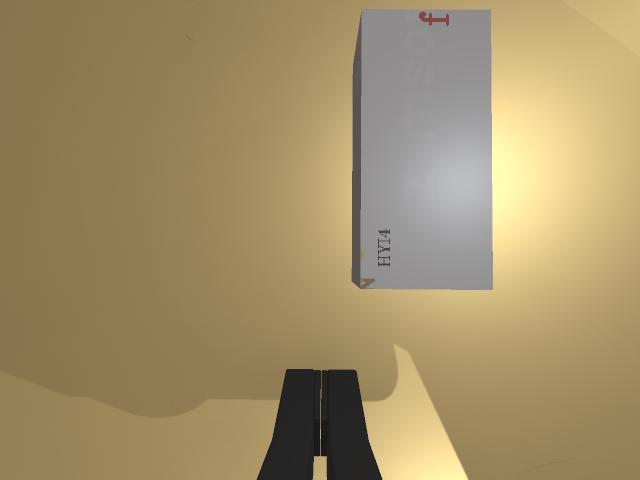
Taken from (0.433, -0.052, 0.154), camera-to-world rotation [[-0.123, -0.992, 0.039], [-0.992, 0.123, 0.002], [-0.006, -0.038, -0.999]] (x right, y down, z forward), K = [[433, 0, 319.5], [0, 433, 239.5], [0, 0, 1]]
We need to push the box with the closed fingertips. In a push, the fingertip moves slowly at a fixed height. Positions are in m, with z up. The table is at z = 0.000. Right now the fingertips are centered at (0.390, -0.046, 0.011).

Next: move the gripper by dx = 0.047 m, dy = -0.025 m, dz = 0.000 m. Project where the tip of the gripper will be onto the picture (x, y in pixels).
(379, 235)

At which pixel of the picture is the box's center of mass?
(412, 161)

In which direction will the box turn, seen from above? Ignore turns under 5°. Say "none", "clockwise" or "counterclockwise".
none
